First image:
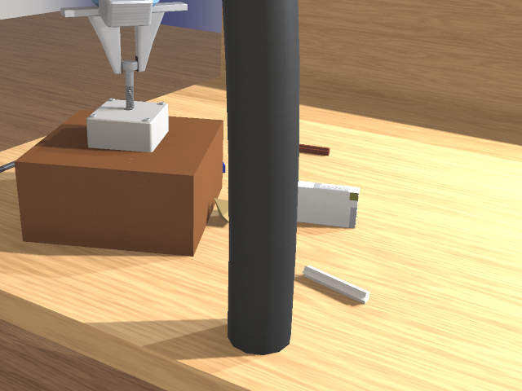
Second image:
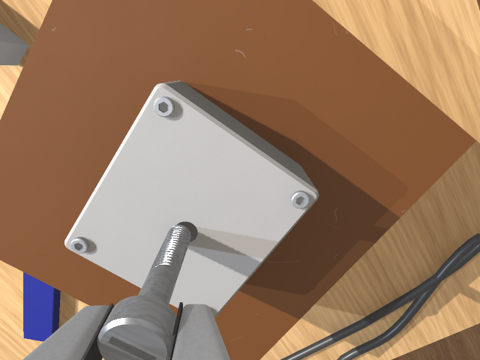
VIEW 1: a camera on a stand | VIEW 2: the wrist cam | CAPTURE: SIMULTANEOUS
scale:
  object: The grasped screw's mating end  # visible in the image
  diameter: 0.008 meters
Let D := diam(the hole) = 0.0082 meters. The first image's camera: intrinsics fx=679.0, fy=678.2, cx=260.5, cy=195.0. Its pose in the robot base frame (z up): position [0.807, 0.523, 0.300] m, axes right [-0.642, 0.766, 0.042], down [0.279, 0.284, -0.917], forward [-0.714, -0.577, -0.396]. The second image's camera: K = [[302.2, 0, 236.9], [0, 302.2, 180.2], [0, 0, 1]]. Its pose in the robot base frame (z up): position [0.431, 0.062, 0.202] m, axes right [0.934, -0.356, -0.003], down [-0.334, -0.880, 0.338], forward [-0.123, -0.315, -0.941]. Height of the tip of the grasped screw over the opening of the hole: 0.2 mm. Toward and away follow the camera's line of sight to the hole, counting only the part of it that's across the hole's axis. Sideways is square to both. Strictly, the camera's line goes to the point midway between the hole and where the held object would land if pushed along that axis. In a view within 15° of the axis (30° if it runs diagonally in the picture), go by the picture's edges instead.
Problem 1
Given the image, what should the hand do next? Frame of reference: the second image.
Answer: Shift the grasped screw 2 mm to the right and 1 mm toward the viewer. Then push it straight in.
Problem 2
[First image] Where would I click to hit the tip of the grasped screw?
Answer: (129, 108)
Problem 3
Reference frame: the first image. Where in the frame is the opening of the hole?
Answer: (128, 109)
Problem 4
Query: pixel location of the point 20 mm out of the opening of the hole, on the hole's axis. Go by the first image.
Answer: (127, 88)
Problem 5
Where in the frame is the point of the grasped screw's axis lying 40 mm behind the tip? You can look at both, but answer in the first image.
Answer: (129, 67)
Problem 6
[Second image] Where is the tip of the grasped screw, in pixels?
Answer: (179, 234)
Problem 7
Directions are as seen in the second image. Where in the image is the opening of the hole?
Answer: (185, 232)
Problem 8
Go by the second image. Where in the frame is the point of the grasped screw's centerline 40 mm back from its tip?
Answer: (142, 327)
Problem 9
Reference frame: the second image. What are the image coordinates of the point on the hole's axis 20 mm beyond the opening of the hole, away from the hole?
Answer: (174, 267)
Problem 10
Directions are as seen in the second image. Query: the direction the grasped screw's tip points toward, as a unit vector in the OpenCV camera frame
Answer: [0.02, -0.34, 0.94]
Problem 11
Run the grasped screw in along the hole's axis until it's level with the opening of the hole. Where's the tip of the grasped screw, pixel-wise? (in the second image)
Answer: (180, 234)
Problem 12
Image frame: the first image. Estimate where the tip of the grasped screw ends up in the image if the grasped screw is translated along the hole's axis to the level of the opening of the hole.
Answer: (129, 108)
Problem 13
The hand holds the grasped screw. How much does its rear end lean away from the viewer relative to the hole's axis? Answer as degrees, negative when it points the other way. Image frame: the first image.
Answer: 0.5
